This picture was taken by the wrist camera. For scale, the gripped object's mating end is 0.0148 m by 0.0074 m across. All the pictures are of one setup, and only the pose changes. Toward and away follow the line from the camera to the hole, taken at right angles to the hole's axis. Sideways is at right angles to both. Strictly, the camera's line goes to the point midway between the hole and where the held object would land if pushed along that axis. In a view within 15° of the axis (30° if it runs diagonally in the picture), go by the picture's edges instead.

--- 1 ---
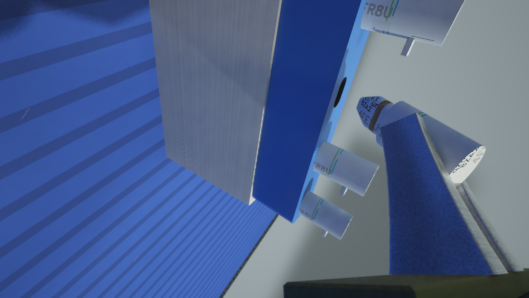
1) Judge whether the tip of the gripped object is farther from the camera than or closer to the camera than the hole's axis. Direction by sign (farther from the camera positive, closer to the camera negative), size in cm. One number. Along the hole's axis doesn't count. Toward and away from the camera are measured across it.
-0.24
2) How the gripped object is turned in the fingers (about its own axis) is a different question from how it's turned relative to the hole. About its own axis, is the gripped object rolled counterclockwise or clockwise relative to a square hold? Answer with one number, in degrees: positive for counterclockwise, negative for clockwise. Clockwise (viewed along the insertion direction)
+29
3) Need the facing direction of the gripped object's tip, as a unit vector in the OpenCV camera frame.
[-0.36, -0.58, 0.74]

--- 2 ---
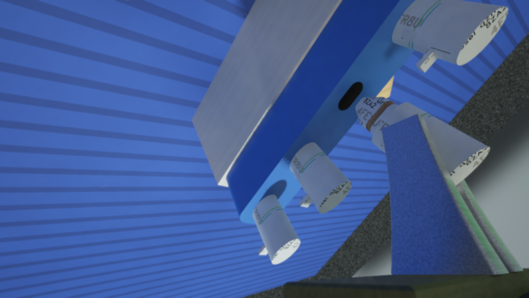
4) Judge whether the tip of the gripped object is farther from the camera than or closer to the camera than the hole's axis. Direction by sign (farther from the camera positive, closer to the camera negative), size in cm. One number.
0.00
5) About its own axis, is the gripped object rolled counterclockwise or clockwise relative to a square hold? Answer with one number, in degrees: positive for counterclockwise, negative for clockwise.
0
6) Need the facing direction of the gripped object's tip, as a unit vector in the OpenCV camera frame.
[-0.36, -0.58, 0.74]

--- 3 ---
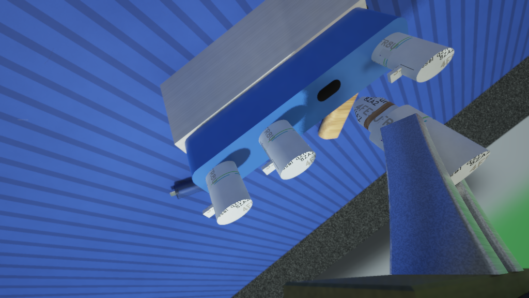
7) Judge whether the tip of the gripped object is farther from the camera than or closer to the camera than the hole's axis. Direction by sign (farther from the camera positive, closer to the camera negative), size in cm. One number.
-0.69
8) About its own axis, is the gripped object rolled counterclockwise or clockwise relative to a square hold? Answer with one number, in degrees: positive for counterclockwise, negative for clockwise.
-22
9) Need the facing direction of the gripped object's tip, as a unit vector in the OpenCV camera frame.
[-0.40, -0.59, 0.70]

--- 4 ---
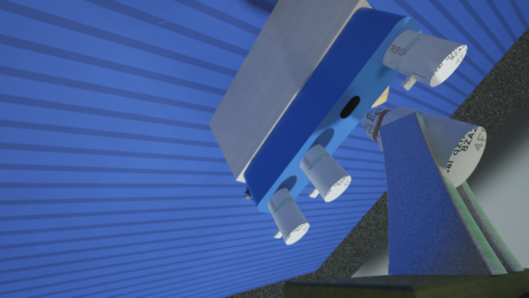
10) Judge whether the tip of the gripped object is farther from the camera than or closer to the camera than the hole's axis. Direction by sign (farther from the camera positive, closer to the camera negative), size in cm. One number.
-1.52
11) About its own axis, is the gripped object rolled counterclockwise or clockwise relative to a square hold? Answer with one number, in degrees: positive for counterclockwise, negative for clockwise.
+18
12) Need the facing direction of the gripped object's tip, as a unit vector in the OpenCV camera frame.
[-0.22, -0.35, 0.91]
